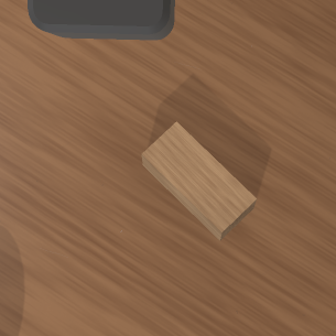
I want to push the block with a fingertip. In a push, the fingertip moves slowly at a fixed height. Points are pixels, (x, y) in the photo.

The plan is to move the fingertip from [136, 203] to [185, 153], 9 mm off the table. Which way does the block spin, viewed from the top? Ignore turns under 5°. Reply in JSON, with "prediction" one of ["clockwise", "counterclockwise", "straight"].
{"prediction": "clockwise"}
